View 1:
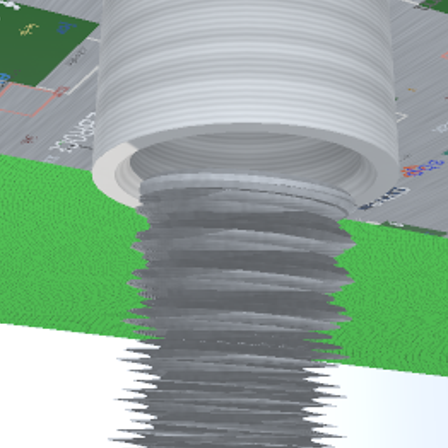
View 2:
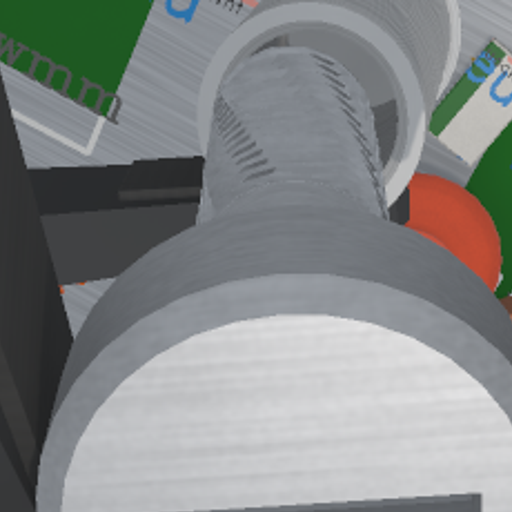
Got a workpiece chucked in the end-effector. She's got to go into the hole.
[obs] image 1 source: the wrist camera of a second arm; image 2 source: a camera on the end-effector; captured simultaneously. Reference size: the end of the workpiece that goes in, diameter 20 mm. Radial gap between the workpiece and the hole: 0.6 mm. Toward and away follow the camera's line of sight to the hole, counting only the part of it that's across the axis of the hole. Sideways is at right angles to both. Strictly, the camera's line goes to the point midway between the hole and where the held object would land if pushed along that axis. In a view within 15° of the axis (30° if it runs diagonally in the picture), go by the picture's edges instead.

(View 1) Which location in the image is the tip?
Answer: [248, 189]
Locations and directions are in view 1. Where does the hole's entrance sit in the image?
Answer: [246, 179]
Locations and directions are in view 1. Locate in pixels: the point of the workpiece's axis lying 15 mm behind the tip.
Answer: [233, 364]
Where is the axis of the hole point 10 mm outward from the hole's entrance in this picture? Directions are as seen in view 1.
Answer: [245, 288]
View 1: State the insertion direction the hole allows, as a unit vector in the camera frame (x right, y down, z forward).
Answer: [-0.01, -0.88, 0.47]
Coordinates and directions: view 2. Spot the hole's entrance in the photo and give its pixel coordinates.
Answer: [309, 123]
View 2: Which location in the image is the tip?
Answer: [291, 126]
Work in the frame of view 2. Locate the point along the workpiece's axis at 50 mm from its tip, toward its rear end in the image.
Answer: [294, 295]
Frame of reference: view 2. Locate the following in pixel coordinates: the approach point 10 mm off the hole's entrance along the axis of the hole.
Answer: [298, 144]
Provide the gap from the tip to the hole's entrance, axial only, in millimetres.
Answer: 1.6 mm
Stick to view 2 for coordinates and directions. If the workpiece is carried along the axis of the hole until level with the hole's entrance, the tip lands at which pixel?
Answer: [293, 123]
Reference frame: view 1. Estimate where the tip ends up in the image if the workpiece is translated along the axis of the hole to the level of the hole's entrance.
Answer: [248, 171]
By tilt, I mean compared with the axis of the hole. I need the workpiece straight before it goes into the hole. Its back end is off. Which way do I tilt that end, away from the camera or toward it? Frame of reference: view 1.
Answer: Toward the camera.
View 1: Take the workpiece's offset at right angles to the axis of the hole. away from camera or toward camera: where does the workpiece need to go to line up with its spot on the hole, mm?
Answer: away from camera, 2.0 mm
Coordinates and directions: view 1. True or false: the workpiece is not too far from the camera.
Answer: True
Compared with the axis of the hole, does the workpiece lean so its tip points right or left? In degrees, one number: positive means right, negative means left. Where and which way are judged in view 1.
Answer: 4.6
